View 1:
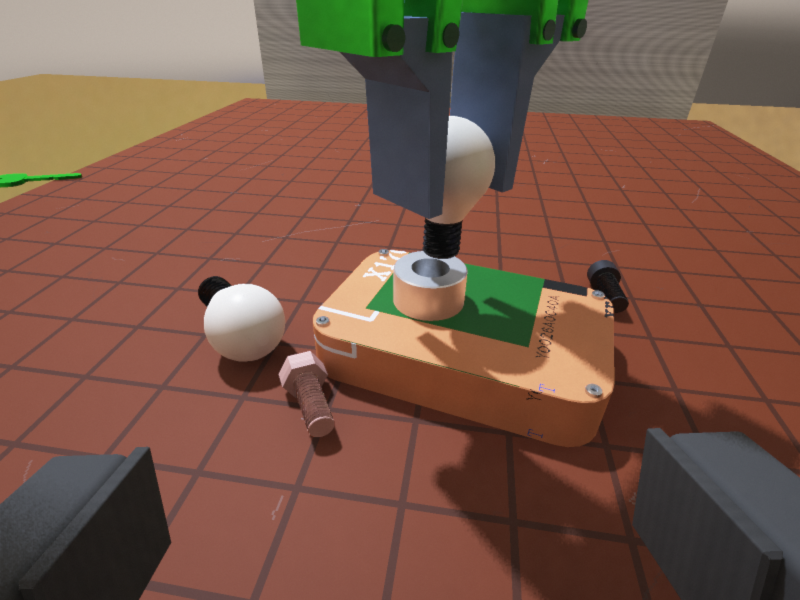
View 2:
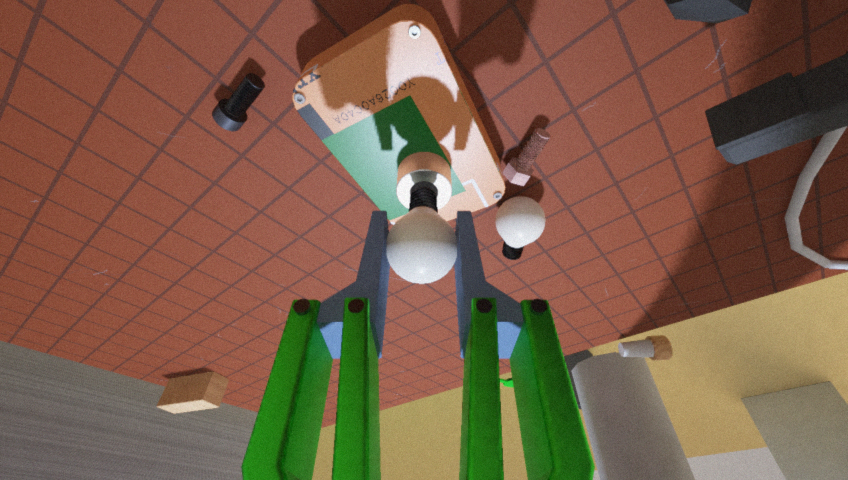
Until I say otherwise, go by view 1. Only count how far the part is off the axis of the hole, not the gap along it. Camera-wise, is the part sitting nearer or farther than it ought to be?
nearer
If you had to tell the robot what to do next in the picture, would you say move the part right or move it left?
I'd say move it left.
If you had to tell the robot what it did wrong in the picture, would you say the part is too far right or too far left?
I'd say it's too far right.
